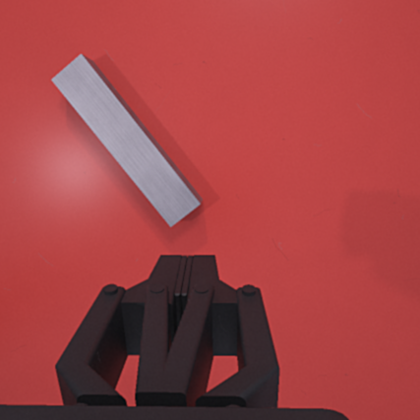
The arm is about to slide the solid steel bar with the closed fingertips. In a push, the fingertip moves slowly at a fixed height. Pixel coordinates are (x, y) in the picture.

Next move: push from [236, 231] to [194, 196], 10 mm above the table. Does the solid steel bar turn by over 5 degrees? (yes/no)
no
